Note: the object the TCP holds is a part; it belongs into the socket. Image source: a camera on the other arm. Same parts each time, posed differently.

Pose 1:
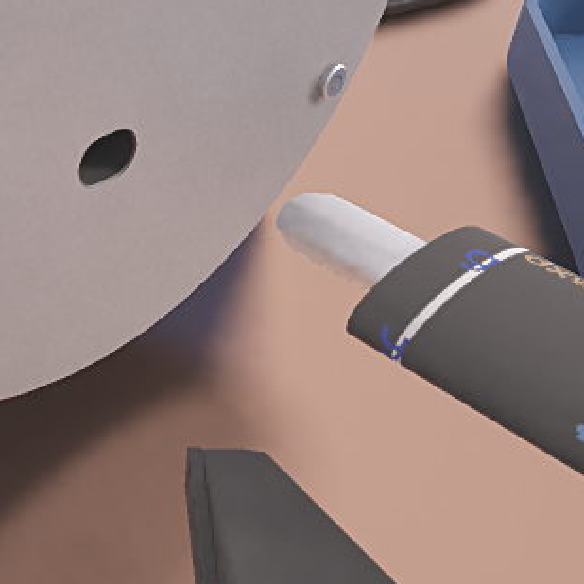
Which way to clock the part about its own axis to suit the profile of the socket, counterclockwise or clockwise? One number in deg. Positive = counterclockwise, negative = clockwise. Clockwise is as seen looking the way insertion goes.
3
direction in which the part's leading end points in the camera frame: [-0.67, -0.50, 0.55]

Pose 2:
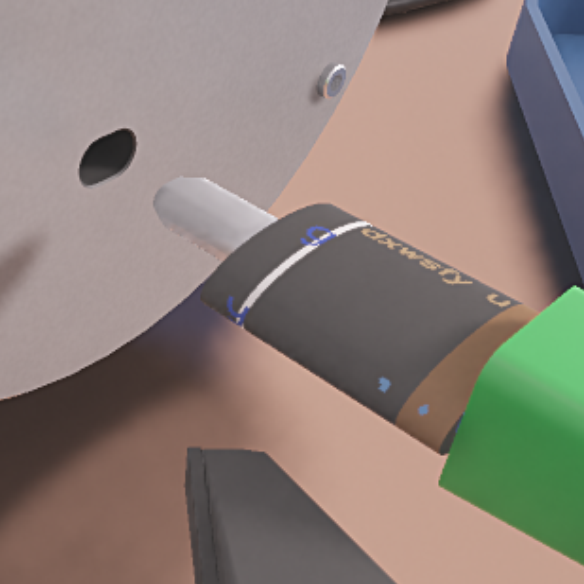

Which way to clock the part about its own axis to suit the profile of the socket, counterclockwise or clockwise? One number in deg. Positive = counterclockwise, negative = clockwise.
0

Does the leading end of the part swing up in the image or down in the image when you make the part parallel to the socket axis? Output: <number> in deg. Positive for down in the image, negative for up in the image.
0
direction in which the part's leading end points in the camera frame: [-0.68, -0.50, 0.54]

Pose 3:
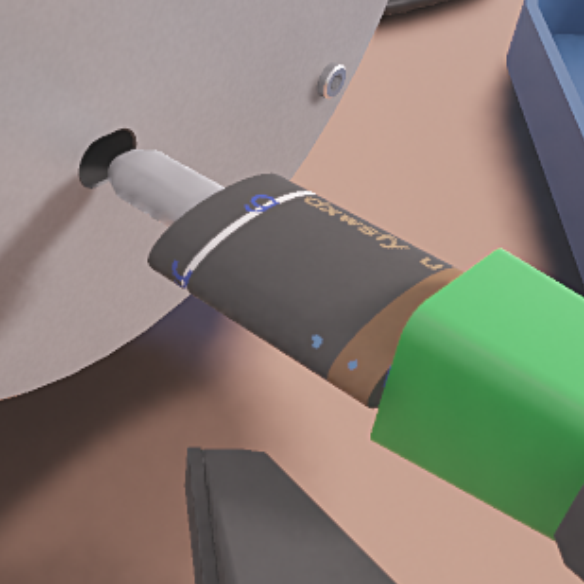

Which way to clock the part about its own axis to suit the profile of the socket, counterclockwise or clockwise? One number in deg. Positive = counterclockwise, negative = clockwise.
0

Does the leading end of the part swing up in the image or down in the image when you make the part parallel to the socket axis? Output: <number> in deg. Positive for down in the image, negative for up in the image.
0
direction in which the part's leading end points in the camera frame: [-0.68, -0.50, 0.54]

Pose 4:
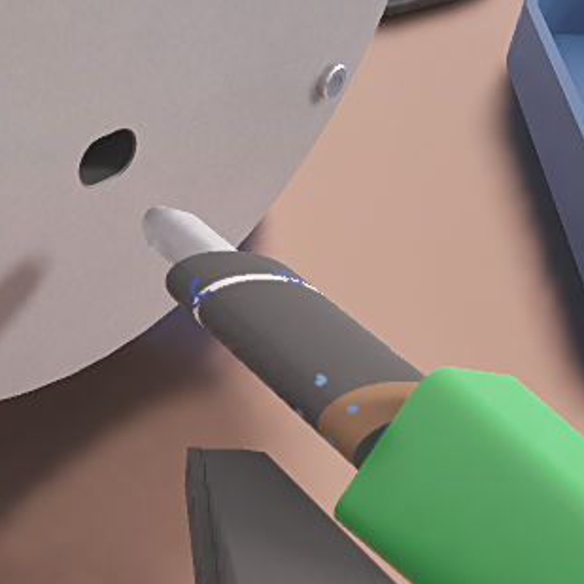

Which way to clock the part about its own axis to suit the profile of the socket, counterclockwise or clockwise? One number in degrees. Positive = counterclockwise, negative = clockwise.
29

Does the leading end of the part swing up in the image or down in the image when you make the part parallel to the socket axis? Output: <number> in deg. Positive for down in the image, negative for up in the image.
7
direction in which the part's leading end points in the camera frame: [-0.52, -0.56, 0.64]

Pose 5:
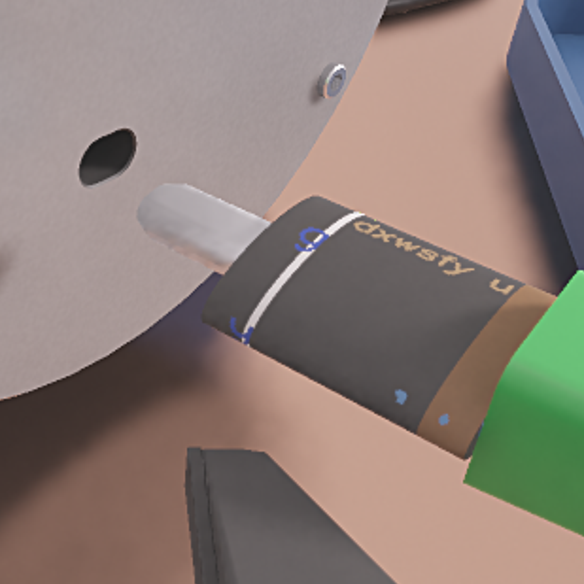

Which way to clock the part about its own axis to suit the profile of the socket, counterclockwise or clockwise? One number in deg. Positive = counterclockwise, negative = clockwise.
-7

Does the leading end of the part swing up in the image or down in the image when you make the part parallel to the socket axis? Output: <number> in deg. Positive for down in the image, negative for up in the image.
-4
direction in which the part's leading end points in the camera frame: [-0.76, -0.44, 0.48]

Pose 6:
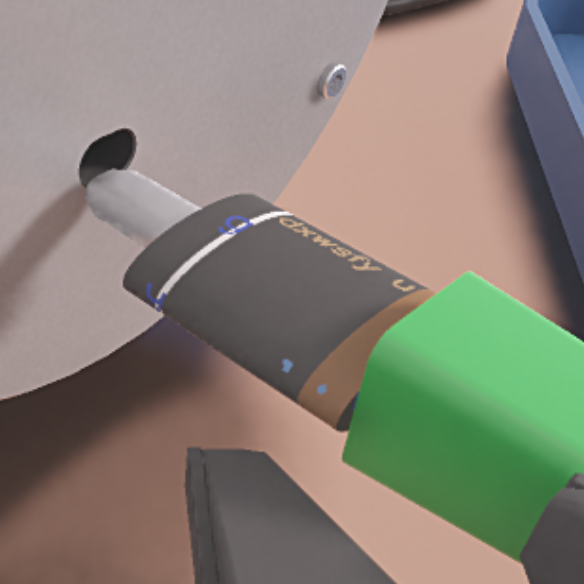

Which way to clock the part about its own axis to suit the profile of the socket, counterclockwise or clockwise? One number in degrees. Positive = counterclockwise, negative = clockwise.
-1

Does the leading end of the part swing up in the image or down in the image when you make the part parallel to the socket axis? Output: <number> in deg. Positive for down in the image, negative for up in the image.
0
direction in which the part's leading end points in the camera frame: [-0.68, -0.50, 0.54]

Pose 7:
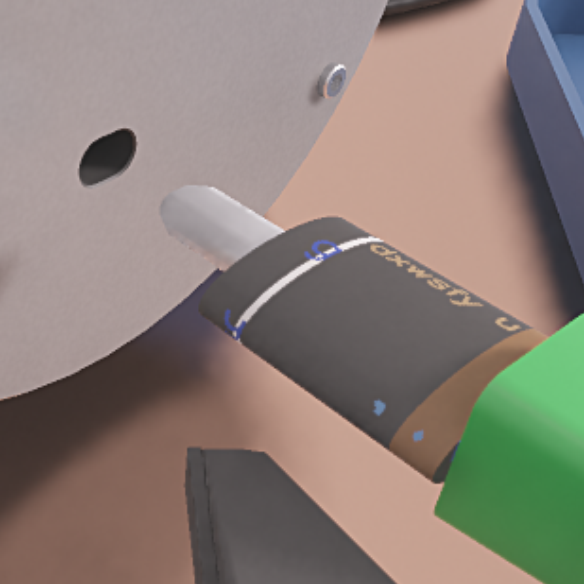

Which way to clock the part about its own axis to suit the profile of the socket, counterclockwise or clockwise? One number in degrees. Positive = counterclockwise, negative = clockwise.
0

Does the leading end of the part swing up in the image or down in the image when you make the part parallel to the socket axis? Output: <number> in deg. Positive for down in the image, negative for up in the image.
2
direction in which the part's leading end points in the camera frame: [-0.63, -0.52, 0.57]

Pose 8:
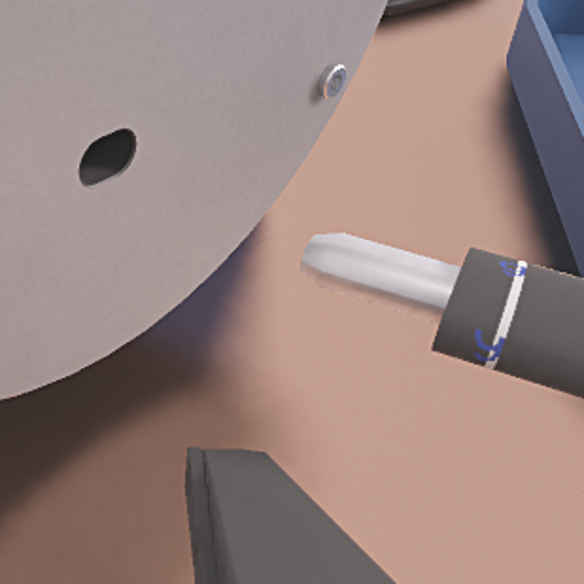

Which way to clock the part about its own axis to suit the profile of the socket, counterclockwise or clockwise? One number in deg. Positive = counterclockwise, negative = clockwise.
15

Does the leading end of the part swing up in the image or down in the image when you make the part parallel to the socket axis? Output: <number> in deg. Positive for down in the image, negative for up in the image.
-13
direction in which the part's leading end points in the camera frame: [-0.89, -0.32, 0.33]
